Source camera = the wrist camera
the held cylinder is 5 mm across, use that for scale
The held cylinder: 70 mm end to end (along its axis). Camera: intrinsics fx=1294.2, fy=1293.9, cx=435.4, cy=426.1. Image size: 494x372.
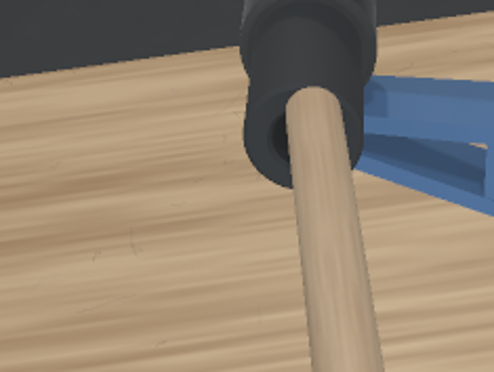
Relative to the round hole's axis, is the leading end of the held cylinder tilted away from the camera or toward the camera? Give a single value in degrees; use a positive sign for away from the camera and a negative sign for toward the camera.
-0.5
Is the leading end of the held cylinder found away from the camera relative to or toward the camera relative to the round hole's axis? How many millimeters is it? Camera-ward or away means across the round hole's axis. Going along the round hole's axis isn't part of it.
toward, 3.3 mm
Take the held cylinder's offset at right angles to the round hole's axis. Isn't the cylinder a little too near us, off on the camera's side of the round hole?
Yes
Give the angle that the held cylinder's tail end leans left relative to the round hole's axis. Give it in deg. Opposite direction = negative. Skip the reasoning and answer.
-5.2
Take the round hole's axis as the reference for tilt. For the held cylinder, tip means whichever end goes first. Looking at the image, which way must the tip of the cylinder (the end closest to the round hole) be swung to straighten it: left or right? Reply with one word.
right
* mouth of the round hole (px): (303, 140)
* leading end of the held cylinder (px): (313, 112)
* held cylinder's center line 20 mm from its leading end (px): (330, 239)
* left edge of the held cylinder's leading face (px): (285, 111)
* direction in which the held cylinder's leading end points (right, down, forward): [-0.14, -0.67, 0.73]
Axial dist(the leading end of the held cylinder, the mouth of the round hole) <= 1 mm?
yes
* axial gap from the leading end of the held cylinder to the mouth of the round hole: 0.6 mm
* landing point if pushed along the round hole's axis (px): (313, 109)
